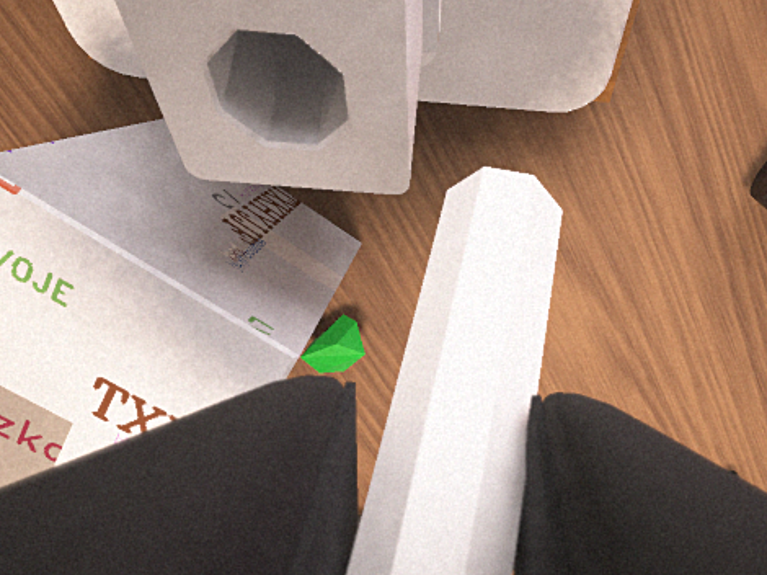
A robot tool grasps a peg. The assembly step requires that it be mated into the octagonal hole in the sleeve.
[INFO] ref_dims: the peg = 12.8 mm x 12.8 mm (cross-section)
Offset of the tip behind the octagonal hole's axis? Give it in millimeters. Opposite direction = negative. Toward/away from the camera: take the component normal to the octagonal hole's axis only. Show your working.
Tip at [501, 219], octagonal hole at [279, 95]
Gap along the axis ≈ 5.0 mm
Pushed straight in, it lands at [503, 184]
Its miss has a component of 50.6 px away from the viewer
Scale that way ≈ 7.07 px/mm
Offset = 50.6 / 7.07 = 7.2 mm
=> 7.2
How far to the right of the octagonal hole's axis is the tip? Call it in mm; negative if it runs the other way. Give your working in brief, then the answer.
Tip at [501, 219], octagonal hole at [279, 95]
Gap along the axis ≈ 5.0 mm
Pushed straight in, it lands at [503, 184]
Its miss has a component of 230.5 px to the right
Scale that way ≈ 9.35 px/mm
Offset = 230.5 / 9.35 = 24.7 mm
=> 24.7
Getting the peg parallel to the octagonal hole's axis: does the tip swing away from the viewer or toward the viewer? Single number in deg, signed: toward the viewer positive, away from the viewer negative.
9
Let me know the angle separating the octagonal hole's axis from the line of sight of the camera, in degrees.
45 degrees
